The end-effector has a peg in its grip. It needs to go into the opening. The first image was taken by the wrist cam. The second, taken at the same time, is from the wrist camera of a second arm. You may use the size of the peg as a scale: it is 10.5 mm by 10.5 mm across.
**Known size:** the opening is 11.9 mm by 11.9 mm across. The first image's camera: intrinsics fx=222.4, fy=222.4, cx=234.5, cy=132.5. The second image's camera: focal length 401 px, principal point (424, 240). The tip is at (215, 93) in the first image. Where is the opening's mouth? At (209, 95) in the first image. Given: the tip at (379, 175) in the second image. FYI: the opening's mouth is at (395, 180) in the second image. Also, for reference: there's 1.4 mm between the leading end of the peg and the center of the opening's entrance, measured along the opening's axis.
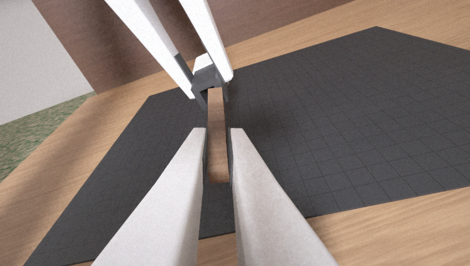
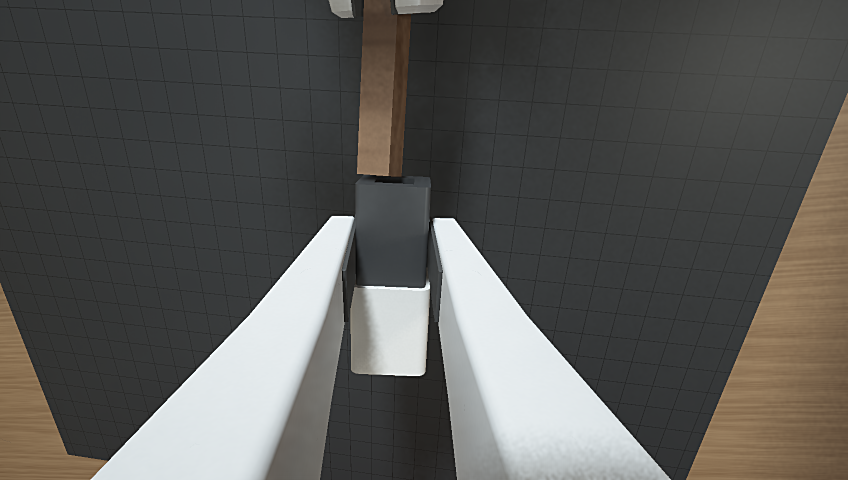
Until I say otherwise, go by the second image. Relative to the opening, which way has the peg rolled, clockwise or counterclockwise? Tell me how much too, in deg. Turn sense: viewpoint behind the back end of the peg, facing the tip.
Clockwise, 19°
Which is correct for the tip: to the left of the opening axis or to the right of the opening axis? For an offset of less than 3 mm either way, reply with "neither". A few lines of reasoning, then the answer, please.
Tip at (379, 175), opening at (395, 180)
Gap along the axis ≈ 1.4 mm
Pushed straight in, it lands at (379, 179)
Its miss has a component of 15.7 px left
Scale that way ≈ 3.2 px/mm
Offset = 15.7 / 3.2 = 4.9 mm
So: Left
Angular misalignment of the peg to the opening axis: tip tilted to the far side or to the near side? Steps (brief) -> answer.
If it were straight, the peg would be seen about 82° from end-on
It's seen about 89° from end-on
Its back end leans 89 - 82 = 7° to the far side, so its tip points to the near side
So: Near side
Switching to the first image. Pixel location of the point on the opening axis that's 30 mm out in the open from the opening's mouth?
(208, 117)
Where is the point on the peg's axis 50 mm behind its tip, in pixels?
(217, 142)
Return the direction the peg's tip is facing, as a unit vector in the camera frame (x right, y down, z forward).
[-0.08, -0.70, 0.71]
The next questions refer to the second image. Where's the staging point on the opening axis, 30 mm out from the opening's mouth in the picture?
(398, 77)
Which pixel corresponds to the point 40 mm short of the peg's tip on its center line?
(386, 38)
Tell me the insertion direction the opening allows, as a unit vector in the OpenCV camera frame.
[-0.05, 0.96, 0.29]
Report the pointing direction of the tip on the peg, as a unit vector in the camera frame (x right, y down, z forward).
[-0.07, 0.98, 0.17]
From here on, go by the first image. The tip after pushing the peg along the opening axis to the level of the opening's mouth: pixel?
(215, 92)
